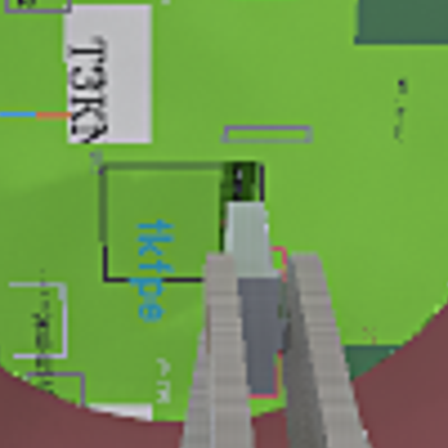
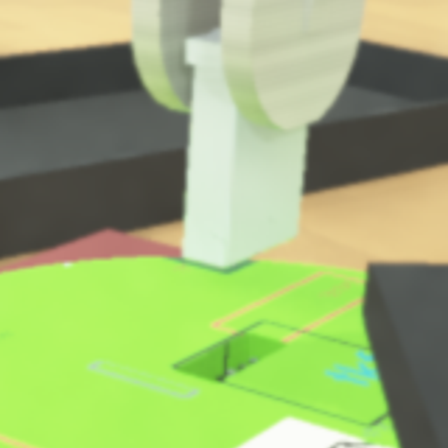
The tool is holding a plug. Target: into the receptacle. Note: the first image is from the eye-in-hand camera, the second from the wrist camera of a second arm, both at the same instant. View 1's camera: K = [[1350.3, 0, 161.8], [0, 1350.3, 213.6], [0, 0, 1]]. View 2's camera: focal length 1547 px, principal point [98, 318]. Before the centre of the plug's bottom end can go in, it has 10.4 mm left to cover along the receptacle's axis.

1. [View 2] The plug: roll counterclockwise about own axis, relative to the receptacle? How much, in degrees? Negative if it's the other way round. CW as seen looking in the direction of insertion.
0
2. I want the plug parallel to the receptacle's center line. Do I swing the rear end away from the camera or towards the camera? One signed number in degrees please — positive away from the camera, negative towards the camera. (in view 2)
0
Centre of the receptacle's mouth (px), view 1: [239, 208]
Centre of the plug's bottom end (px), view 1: [243, 249]
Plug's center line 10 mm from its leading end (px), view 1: [248, 292]
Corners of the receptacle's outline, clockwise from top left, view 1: [221, 160], [259, 160], [256, 255], [219, 255]
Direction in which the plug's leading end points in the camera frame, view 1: [0.00, -0.46, 0.89]
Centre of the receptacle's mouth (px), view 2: [233, 356]
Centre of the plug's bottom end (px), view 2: [241, 248]
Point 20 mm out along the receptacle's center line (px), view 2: [249, 144]
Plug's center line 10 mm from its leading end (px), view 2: [249, 139]
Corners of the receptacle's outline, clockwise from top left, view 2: [172, 370], [248, 331], [291, 343], [217, 383]
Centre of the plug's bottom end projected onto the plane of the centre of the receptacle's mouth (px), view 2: [233, 356]
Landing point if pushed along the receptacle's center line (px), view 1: [239, 208]
